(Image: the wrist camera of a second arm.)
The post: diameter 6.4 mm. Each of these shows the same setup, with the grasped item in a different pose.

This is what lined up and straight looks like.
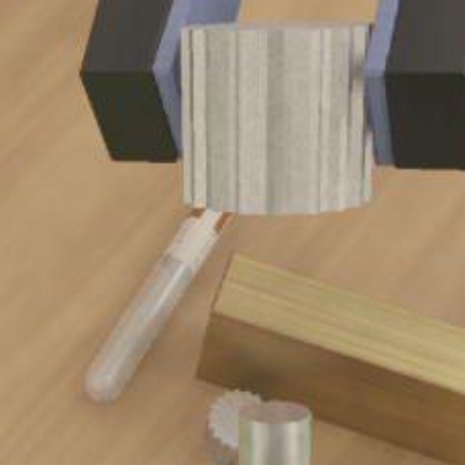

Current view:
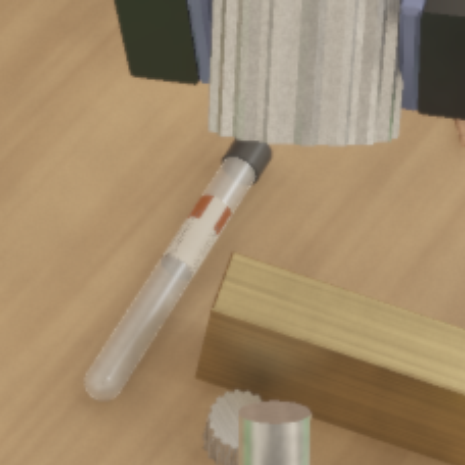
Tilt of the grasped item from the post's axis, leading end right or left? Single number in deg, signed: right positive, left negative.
-3

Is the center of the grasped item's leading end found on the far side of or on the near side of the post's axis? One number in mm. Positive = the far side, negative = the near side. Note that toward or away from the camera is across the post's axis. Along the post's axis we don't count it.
1

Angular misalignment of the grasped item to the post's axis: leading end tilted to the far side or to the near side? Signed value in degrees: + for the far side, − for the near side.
1

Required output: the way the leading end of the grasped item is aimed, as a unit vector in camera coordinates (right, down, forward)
[-0.03, 0.92, 0.38]

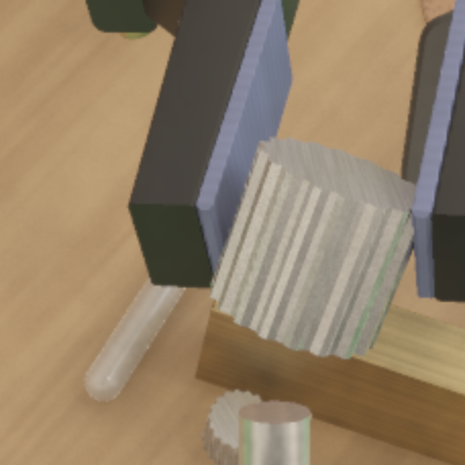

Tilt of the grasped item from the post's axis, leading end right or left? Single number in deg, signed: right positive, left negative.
-19

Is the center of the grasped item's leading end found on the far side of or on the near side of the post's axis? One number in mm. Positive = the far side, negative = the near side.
6

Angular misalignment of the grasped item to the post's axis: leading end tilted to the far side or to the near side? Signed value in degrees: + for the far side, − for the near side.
7

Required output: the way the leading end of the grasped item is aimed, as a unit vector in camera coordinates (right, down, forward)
[-0.29, 0.83, 0.48]

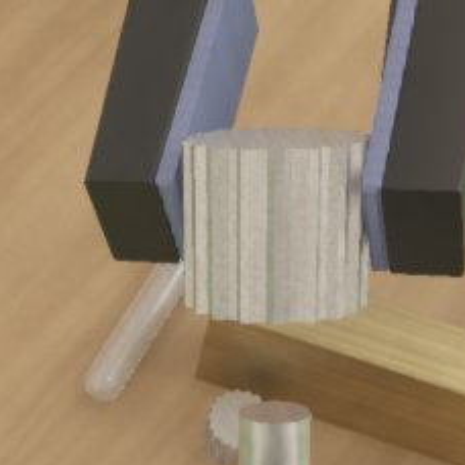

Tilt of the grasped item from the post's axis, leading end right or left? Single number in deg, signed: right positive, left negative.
0

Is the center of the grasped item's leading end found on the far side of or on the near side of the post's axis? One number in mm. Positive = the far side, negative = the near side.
0

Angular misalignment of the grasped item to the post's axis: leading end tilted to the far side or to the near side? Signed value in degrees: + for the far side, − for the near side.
0

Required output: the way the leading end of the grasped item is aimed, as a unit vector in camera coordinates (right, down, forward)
[0.02, 0.93, 0.37]

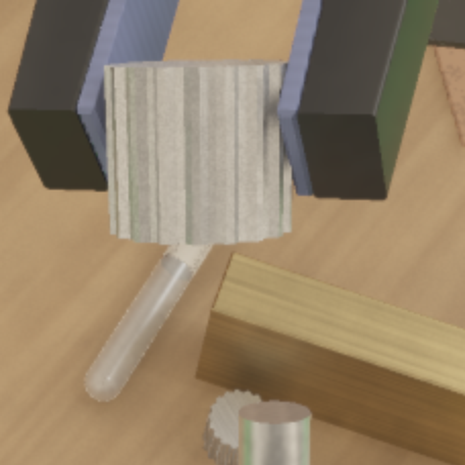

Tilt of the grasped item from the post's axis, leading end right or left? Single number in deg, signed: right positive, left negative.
0

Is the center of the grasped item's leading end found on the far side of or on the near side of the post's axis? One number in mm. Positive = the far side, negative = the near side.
2

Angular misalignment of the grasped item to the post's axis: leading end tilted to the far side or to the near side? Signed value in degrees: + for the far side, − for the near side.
-2

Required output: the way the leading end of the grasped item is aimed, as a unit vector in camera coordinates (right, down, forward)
[0.02, 0.94, 0.34]

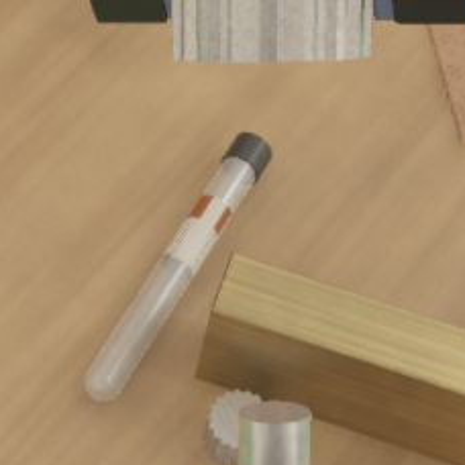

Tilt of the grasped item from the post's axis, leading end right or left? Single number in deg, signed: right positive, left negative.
0

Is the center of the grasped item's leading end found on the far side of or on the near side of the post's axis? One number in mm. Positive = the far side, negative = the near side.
-2

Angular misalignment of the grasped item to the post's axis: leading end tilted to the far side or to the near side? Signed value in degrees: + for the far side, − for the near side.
-2

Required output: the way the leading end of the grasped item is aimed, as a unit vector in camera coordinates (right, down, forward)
[0.02, 0.94, 0.34]
